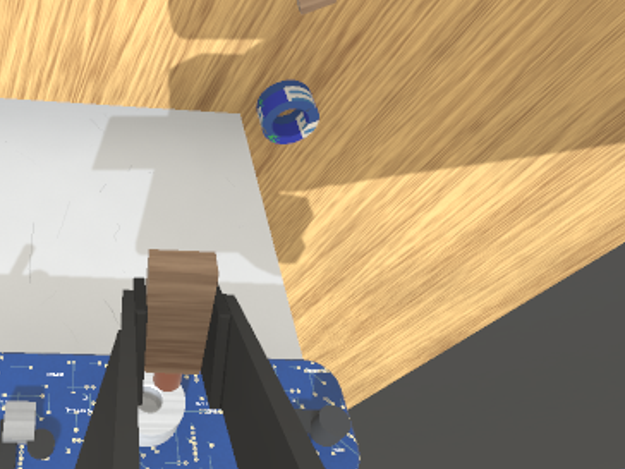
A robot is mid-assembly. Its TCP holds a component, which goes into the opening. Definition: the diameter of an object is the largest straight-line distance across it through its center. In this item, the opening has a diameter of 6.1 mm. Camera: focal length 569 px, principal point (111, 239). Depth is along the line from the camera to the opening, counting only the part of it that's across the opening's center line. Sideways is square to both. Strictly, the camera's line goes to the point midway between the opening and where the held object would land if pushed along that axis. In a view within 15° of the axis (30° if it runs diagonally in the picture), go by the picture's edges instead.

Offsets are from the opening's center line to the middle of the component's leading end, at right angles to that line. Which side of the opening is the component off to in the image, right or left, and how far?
Right, 2.1 mm
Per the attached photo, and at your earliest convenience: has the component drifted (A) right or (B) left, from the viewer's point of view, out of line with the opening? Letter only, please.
A
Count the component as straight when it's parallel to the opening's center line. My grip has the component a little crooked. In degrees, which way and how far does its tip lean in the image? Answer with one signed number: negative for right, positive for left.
-9°
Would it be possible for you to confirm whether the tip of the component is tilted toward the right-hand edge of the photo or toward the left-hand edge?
It is tilted toward the right-hand edge.
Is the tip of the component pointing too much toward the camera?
Yes
